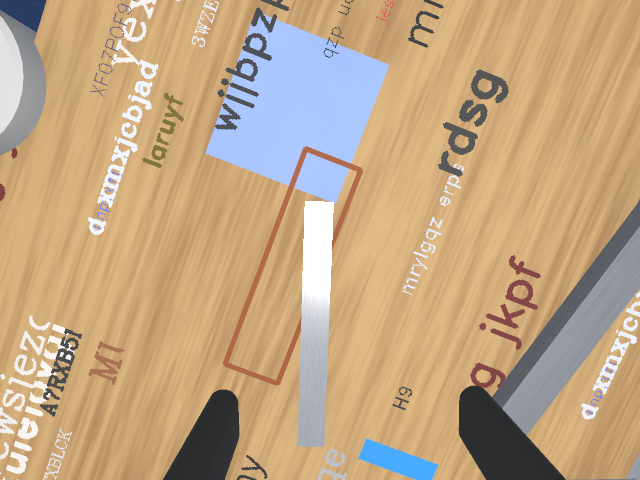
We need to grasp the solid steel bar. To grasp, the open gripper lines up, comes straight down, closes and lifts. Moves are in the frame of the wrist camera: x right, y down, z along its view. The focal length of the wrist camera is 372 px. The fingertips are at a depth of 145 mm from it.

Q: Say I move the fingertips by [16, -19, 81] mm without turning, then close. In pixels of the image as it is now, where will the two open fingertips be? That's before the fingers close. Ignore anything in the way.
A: [294, 322] and [433, 319]

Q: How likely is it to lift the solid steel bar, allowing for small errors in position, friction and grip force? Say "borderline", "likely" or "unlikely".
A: likely

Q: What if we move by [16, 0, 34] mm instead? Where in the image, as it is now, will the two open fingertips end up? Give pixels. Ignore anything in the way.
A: [287, 382] and [463, 380]

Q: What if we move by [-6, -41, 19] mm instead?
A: [235, 302] and [427, 299]

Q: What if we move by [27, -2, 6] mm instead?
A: [309, 405] and [518, 402]

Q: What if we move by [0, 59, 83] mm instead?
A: [268, 448] and [407, 446]

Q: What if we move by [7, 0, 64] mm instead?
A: [275, 362] and [427, 360]

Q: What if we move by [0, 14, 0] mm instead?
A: [239, 452] and [457, 449]

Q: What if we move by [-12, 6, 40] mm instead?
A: [233, 390] and [403, 387]
